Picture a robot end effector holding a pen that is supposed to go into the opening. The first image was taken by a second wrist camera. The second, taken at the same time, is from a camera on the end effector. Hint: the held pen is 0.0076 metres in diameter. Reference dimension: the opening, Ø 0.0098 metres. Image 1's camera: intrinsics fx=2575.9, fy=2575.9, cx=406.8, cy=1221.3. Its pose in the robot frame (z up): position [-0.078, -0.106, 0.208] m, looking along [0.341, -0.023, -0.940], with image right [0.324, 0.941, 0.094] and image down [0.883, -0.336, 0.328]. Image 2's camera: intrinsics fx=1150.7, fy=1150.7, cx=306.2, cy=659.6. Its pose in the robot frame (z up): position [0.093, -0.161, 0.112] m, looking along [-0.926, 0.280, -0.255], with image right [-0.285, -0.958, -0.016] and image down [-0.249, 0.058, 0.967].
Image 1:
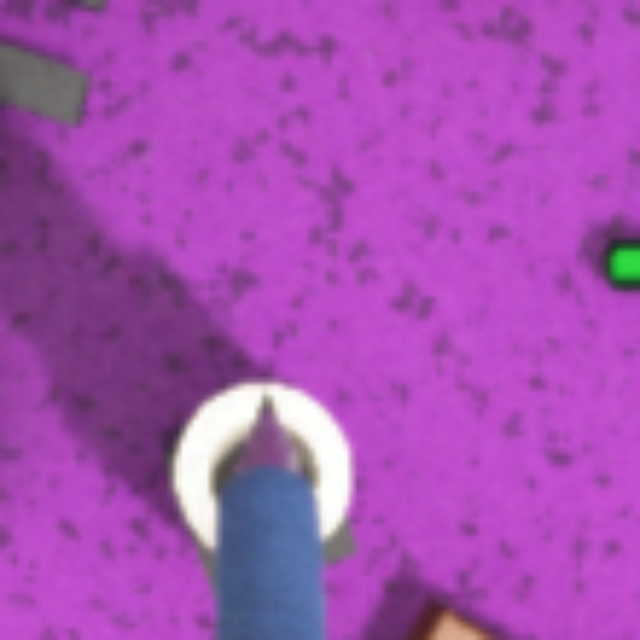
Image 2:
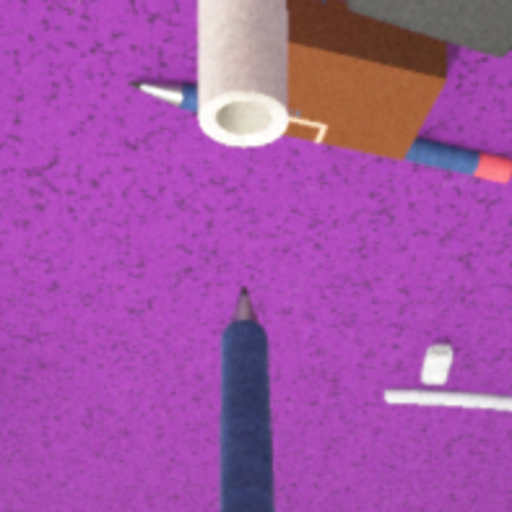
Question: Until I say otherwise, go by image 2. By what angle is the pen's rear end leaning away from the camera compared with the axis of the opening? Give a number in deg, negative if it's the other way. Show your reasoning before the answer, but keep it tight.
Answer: If it were straight, the pen would be seen about 63° from end-on
It's seen about 29° from end-on
Its rear end leans 63 - 29 = 34° toward the camera, so its leading end points away from the camera
Answer: -34
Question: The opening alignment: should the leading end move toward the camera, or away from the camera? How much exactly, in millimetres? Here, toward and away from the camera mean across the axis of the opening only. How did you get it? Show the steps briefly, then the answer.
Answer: Leading end at (243, 288), opening at (243, 119)
Gap along the axis ≈ 28.3 mm
Pushed straight in, it lands at (242, 135)
Its miss has a component of 16.0 px away from the camera
Scale that way ≈ 3.53 px/mm
Offset = 16.0 / 3.53 = 4.5 mm
Answer: toward, 4.5 mm
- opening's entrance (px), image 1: (263, 475)
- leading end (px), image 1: (266, 395)
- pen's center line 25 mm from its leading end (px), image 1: (269, 580)
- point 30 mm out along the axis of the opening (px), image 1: (265, 455)
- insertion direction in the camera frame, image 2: [-0.01, -0.99, 0.15]
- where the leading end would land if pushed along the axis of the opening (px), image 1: (265, 421)
